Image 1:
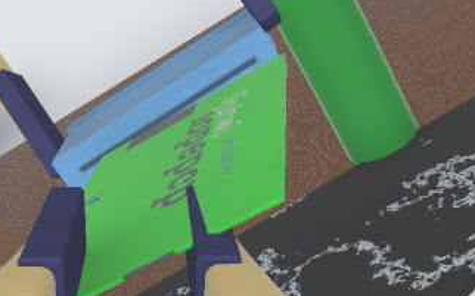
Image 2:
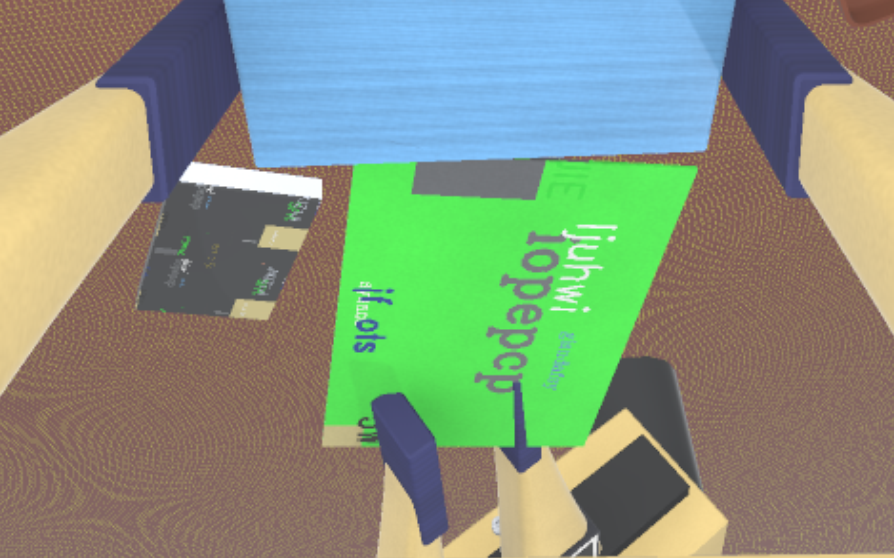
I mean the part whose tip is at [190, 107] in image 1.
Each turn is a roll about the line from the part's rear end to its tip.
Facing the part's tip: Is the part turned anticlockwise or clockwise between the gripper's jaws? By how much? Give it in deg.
Clockwise, 32°
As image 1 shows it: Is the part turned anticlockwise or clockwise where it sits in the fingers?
Anticlockwise
